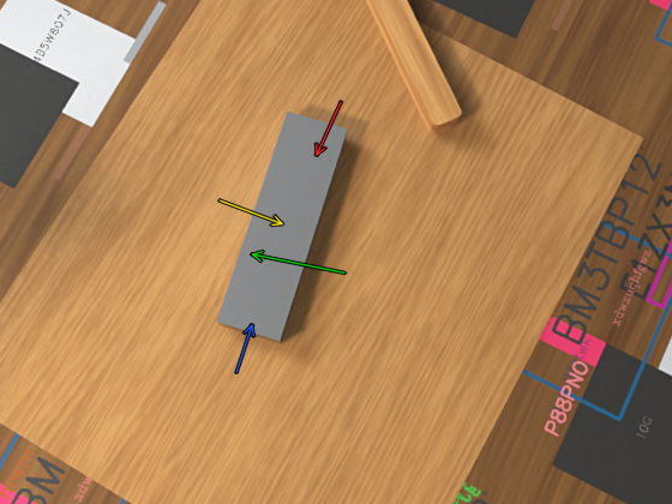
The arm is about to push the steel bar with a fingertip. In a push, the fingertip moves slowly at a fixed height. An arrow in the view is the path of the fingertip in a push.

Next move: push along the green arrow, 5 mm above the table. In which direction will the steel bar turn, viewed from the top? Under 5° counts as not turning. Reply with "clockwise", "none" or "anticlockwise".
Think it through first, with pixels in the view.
The push goes from (344, 272) to (252, 254).
In the view, it goes mostly left.
The center of mass is at (284, 226).
The push's line passes below the center of mass.
Pushing left, below the center of mass, turns it clockwise.
Answer: clockwise
